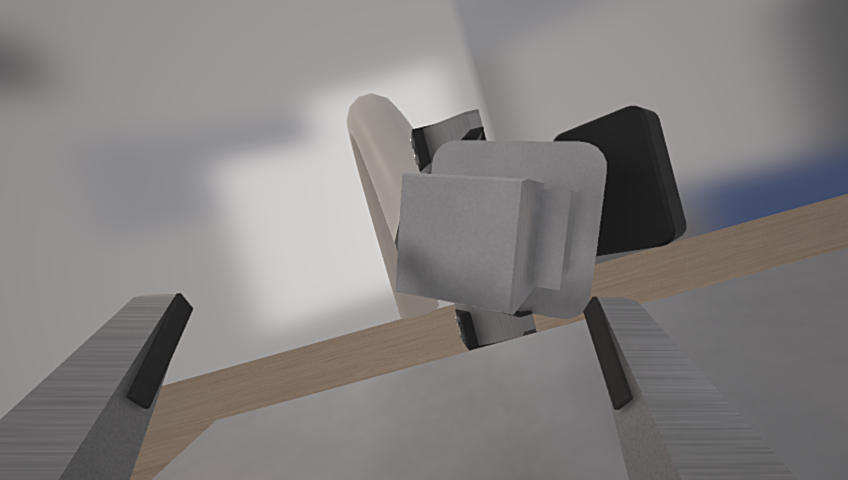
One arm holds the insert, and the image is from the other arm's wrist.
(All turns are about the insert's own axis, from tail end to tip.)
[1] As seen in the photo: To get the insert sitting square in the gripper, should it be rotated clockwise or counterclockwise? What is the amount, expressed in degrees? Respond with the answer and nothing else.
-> counterclockwise, 20.3°
